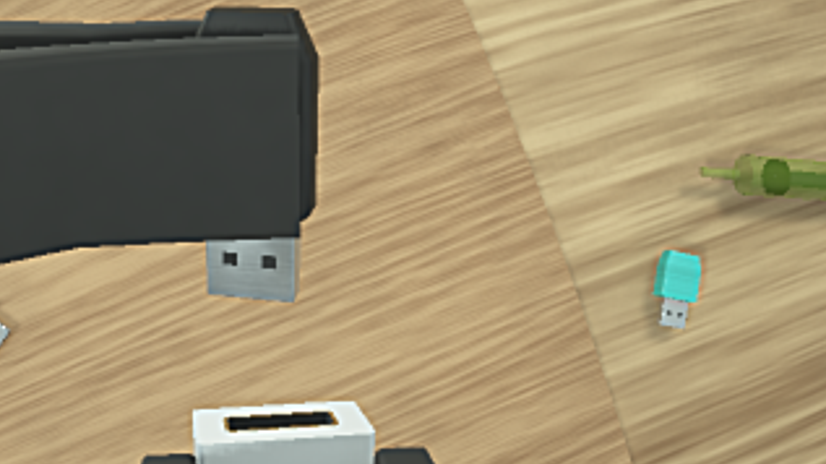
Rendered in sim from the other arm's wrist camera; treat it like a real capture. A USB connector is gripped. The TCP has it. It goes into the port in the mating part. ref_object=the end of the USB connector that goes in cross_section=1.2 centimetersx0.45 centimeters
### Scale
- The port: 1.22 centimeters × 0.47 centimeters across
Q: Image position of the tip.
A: (253, 292)
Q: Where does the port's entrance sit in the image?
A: (280, 421)
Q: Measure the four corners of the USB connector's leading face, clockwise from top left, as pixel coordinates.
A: (215, 282), (300, 290), (293, 303), (206, 295)
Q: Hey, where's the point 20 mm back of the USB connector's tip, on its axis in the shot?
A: (253, 151)
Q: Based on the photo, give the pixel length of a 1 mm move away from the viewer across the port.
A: 2.7
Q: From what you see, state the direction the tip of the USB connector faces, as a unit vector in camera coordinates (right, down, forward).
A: [0.00, 0.85, 0.52]
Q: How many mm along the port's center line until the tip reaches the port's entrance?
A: 11.1 mm
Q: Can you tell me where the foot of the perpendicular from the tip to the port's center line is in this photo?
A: (278, 328)
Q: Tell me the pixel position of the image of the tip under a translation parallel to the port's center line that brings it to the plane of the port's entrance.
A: (255, 371)
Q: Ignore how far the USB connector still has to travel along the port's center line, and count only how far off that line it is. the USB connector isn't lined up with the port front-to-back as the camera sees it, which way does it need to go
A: forward, toward the camera
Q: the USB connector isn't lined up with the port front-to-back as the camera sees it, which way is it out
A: back, away from the camera
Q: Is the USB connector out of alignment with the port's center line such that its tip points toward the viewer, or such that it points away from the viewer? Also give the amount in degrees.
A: 14° away
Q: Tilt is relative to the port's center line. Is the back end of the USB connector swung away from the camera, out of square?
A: No
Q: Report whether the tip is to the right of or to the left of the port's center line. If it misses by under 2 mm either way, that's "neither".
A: Left
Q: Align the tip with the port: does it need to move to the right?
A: Yes
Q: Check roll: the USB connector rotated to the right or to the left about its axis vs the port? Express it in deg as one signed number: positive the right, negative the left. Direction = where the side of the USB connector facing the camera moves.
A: -20
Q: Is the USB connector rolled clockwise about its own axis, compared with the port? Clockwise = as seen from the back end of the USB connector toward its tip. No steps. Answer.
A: Yes
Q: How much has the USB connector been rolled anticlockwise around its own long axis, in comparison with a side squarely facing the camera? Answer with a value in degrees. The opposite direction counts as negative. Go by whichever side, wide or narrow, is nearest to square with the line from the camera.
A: -14
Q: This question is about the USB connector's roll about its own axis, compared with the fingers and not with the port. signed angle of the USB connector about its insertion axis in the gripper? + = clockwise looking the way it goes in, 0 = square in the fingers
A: +11°
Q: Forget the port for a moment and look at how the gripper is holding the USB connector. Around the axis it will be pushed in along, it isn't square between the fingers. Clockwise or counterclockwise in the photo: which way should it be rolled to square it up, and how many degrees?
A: counterclockwise, 11 degrees
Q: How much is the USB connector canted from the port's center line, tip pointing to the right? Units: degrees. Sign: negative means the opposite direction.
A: -1
